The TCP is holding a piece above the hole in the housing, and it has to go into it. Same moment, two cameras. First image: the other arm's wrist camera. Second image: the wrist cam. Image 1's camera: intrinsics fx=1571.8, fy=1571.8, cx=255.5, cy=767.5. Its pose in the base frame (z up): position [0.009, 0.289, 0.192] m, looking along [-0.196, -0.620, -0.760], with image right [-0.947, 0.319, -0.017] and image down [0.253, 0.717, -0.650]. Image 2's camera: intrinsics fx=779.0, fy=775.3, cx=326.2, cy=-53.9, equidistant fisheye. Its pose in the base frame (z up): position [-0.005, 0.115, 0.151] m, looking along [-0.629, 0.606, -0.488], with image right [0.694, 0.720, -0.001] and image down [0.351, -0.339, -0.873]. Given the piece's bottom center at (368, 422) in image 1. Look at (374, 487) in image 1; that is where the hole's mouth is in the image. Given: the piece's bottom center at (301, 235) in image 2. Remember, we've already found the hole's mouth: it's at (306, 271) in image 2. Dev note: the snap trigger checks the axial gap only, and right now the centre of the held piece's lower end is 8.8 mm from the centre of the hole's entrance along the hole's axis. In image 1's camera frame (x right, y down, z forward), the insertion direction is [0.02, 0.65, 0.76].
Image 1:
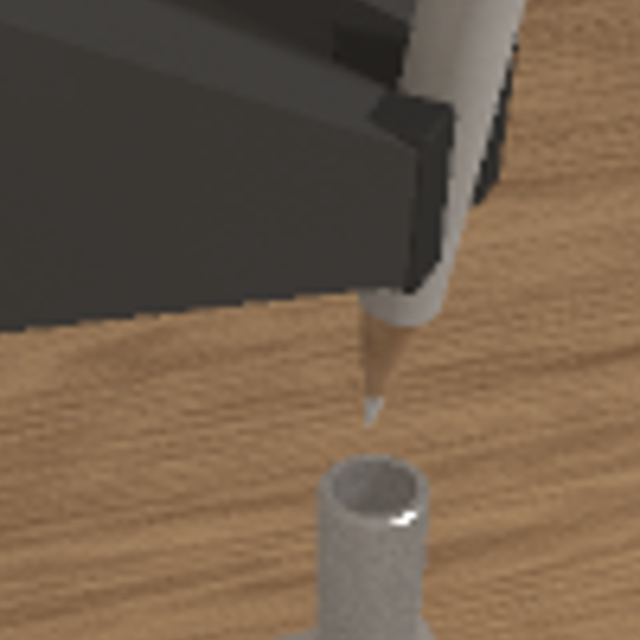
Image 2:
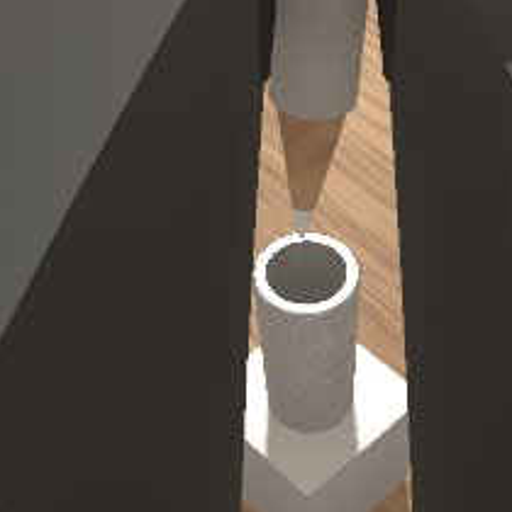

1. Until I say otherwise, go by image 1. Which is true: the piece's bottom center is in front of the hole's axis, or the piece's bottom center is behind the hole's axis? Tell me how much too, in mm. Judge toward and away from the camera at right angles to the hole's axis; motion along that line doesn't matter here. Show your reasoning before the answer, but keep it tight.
Image 1: bottom at (368, 422), hole at (374, 487)
Image 2: bottom at (301, 235), hole at (306, 271)
Let g be the gap along the axis, d the offset away from image 1's camera, and s the offset to the right in image 1
s ≈ -1.1 mm
In image 1 it looks 7.3 mm out along the axis: 0.77 g + 0.63 d = 7.3
In image 2 it looks -0.4 mm across the axis (right is positive): -0.95 d - 0.32 s = -0.4
Solving: g = 8.8 mm, d = 0.8 mm
Answer: behind, 0.8 mm

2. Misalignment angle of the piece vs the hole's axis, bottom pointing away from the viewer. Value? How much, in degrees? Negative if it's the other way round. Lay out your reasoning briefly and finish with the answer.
If it were straight, the piece would be seen about 53° from end-on
It's seen about 45° from end-on
Its rear end leans 53 - 45 = 8° toward the viewer, so its bottom points away from the viewer
Answer: 8
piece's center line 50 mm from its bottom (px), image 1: (467, 18)
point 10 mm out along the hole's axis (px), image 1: (377, 418)
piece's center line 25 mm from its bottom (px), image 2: (317, 42)
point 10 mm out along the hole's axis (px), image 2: (304, 220)
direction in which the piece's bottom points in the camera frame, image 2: [-0.08, 0.94, 0.32]
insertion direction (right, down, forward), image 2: [0.00, 0.87, 0.49]
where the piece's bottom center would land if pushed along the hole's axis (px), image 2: (302, 279)
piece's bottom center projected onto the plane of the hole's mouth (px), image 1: (365, 482)

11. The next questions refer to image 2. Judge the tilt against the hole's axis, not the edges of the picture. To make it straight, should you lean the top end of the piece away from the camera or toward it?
toward

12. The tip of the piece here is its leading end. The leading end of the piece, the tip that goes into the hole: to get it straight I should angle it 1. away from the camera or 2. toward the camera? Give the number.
1
